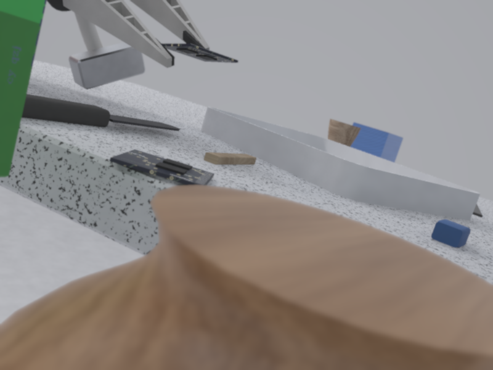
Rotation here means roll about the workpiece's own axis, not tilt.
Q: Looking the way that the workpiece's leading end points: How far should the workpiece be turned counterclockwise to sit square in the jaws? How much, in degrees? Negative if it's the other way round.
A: -29.1
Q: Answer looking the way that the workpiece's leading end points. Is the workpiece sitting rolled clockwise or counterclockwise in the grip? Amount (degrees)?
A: counterclockwise, 29.1°
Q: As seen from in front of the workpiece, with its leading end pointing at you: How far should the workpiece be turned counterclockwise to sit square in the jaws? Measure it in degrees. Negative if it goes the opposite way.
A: 29.1
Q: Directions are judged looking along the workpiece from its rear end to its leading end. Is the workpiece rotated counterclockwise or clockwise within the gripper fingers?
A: counterclockwise
